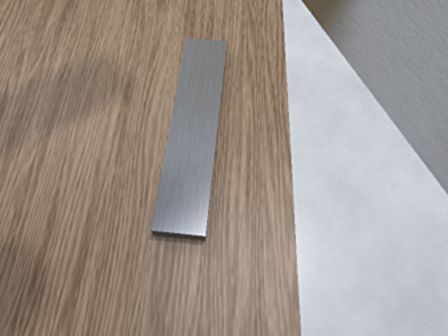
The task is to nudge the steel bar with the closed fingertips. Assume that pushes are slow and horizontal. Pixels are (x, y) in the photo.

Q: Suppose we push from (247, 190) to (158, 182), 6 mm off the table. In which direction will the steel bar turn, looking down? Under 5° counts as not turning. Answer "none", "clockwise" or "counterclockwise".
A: clockwise
